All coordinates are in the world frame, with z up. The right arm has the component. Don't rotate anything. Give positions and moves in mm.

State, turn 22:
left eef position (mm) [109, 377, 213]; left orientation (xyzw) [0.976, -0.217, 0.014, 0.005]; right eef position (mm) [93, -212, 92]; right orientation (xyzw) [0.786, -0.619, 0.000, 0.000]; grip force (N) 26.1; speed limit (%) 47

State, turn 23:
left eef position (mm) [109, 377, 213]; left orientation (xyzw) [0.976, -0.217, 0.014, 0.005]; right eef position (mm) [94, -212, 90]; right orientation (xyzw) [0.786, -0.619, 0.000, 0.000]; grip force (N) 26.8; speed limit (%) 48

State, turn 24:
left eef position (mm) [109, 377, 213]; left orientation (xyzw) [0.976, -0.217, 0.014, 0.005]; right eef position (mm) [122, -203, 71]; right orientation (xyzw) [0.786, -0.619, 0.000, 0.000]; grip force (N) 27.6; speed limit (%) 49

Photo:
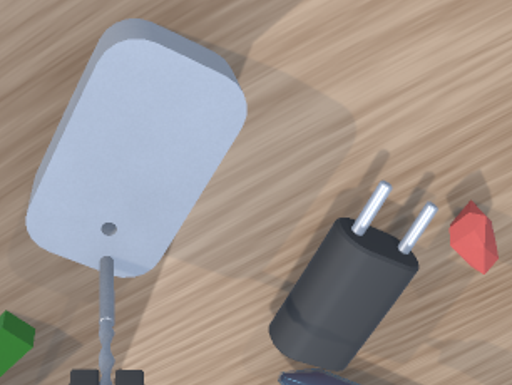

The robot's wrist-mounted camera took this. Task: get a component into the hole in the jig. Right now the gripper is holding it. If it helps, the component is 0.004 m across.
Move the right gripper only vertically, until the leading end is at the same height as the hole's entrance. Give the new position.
[122, -203, 71]
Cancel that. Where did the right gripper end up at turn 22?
[93, -212, 92]
